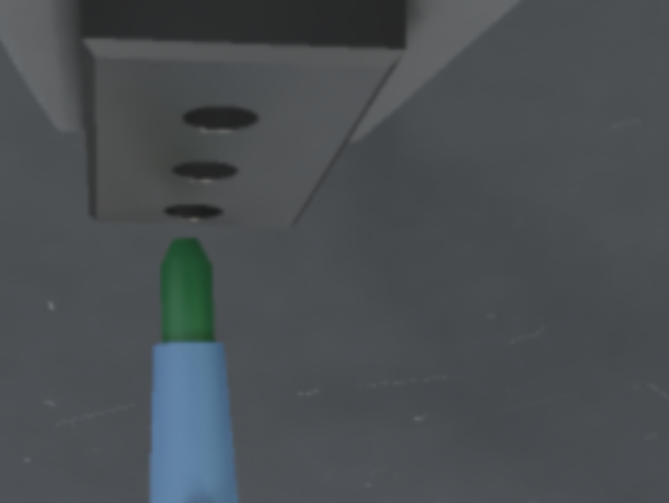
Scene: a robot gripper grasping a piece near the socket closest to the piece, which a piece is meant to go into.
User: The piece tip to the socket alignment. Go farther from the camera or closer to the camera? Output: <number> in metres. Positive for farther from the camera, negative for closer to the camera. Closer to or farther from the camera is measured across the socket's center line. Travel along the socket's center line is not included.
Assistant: 0.0020

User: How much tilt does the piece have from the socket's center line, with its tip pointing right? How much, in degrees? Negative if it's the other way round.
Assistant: -3

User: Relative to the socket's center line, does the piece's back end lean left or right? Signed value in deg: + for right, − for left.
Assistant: 3

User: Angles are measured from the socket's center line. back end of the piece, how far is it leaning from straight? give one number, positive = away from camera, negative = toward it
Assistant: +4°

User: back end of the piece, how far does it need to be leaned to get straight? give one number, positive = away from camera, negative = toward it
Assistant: -4°

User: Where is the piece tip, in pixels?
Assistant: x=185, y=240

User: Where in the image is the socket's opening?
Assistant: x=193, y=212

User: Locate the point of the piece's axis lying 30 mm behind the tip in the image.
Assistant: x=191, y=438

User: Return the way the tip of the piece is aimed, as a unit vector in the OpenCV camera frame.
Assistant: [-0.02, -0.99, 0.15]

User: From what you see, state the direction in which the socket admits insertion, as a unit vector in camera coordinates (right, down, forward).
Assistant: [0.04, -0.98, 0.21]

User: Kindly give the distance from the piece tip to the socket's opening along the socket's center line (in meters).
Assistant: 0.0049 m

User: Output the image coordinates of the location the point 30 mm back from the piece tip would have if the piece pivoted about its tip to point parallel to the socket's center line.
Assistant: x=180, y=438

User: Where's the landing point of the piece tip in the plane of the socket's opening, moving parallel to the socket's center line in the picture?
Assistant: x=185, y=208

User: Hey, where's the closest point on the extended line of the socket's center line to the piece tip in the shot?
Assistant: x=192, y=243
